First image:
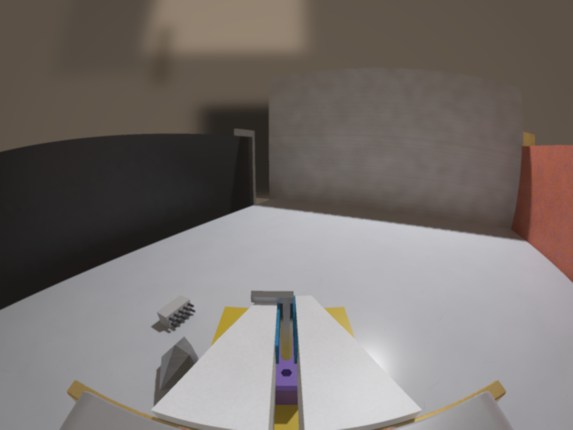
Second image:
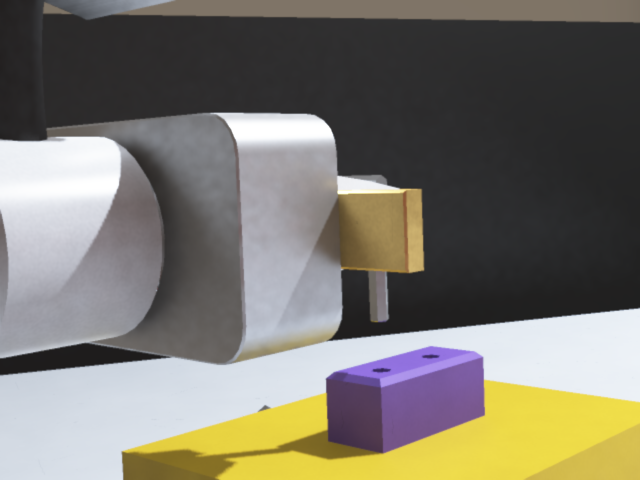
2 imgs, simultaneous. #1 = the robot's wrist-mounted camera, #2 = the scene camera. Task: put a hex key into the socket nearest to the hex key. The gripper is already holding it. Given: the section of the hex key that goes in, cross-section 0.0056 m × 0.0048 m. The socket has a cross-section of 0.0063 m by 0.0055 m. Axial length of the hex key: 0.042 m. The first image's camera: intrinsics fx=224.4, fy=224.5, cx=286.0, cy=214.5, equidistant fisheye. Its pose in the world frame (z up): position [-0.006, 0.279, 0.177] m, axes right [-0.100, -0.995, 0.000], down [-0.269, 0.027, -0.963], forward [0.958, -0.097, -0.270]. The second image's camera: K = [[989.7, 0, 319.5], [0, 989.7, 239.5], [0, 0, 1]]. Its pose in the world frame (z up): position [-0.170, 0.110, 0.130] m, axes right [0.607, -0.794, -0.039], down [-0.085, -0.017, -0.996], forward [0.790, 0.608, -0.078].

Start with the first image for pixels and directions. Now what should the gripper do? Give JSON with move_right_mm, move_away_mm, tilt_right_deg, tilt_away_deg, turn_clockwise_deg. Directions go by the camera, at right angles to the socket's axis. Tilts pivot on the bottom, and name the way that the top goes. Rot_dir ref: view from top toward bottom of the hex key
{"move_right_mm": 0.0, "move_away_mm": 0.0, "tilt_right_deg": 0, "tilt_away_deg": 1, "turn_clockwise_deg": 0}
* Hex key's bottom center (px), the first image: (286, 357)
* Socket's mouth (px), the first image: (286, 372)
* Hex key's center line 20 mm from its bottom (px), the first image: (286, 330)
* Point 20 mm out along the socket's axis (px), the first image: (286, 350)
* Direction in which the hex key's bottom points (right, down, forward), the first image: [0.00, 0.96, 0.28]
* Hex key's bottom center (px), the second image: (379, 320)
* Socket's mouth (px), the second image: (381, 370)
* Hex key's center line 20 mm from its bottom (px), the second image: (376, 252)
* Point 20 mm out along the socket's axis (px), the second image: (378, 302)
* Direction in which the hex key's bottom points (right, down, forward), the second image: [0.04, 1.00, 0.08]
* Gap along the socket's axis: 0.0147 m
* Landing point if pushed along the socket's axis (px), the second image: (381, 370)
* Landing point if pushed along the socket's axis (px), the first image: (286, 372)

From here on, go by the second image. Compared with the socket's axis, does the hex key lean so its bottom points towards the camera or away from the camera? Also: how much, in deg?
0.4° away
